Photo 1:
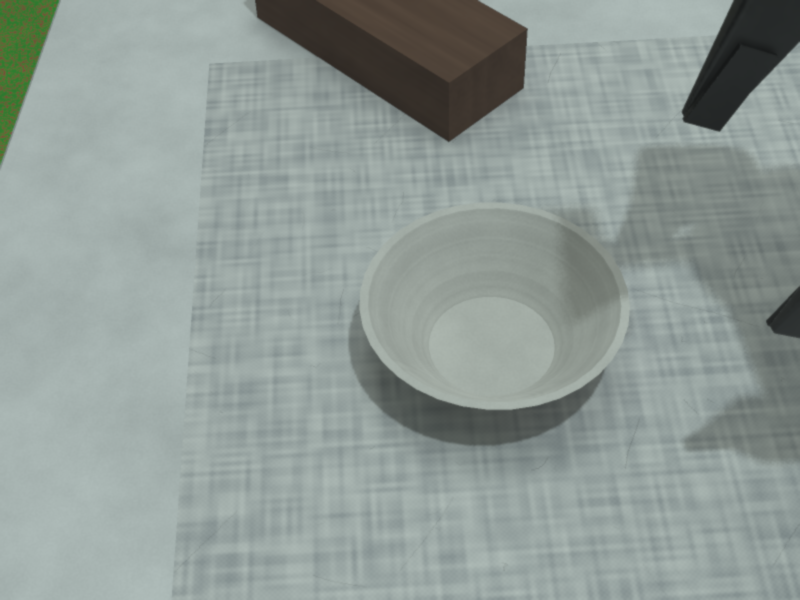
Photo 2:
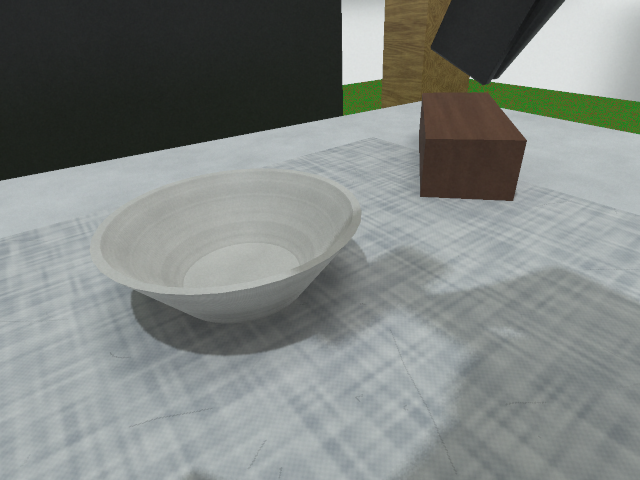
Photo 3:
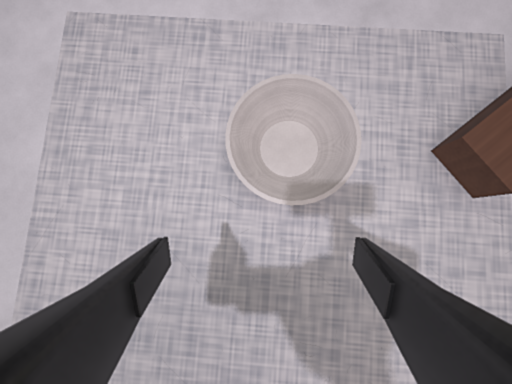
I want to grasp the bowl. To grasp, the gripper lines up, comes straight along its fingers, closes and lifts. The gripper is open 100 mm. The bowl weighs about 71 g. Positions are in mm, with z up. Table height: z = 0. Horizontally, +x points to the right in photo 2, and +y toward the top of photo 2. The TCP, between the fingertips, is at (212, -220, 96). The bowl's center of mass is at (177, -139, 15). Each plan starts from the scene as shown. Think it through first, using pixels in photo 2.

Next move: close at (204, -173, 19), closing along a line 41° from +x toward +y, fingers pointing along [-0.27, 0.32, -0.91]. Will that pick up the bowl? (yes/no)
Open fingertips: (161, 361) and (381, 242)
Their height above the table: 19 mm
Way in: clear.
The fingers overlap it by 20 mm from their tips.
They meet a corner or a slope.
That's too steep for friction to hold.
Answer: no

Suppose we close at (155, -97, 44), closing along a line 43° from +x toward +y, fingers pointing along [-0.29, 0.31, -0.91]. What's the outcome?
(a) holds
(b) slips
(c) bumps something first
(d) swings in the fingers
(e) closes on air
Open fingertips: (97, 192) and (279, 140)
Their height above the table: 44 mm
Way in: clear.
Between the pads: nothing. They close 6 mm short of it.
Answer: e
